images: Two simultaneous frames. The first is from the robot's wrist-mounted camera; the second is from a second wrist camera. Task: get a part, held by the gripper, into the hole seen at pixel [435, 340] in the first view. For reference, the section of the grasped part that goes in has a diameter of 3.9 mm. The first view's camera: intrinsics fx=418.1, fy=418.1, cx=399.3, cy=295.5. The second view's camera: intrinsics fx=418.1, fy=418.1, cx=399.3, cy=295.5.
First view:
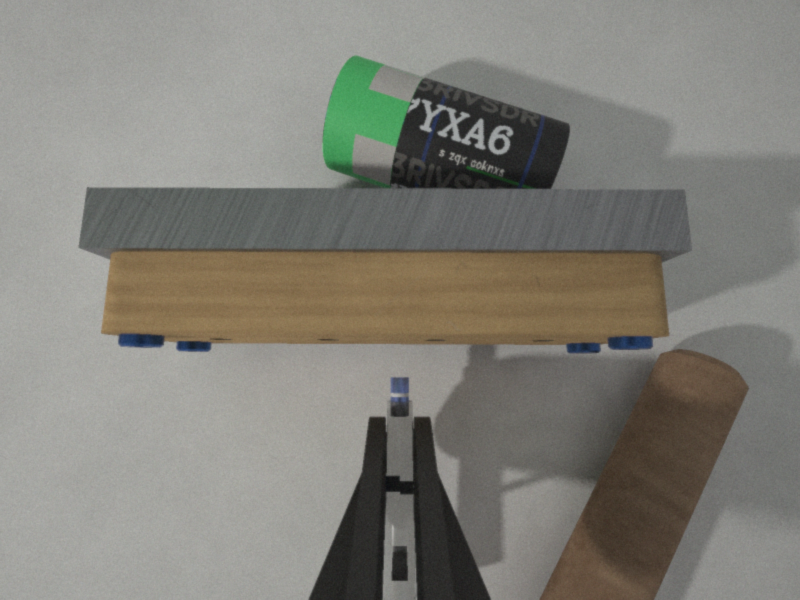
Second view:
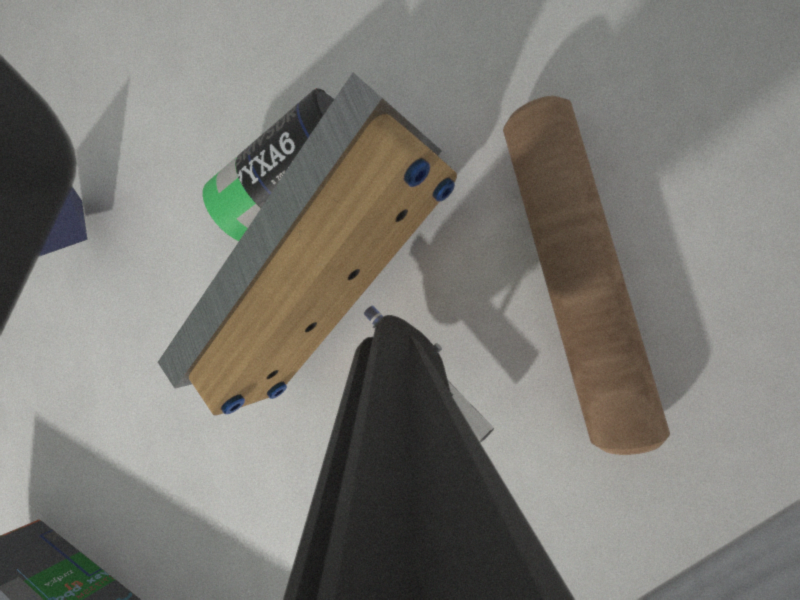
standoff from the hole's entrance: 7 mm
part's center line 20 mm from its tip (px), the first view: (399, 476)
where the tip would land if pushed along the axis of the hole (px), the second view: (353, 292)

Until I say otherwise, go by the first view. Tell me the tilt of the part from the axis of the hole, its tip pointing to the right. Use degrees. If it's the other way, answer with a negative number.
-0.2
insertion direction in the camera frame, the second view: [-0.65, -0.70, 0.29]

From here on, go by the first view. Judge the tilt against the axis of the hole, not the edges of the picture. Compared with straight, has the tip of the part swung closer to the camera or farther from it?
closer
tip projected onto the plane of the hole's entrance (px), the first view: (399, 342)
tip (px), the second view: (368, 309)

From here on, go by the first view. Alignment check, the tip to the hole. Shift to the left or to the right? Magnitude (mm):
right, 7 mm

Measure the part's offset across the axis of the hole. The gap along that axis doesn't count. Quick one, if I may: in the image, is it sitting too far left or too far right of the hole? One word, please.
left

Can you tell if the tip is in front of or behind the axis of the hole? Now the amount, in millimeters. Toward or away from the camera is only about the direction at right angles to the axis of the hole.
behind, 7 mm
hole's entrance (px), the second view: (353, 274)
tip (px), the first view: (399, 377)
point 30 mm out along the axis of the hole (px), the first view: (437, 504)
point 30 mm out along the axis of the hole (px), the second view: (426, 355)
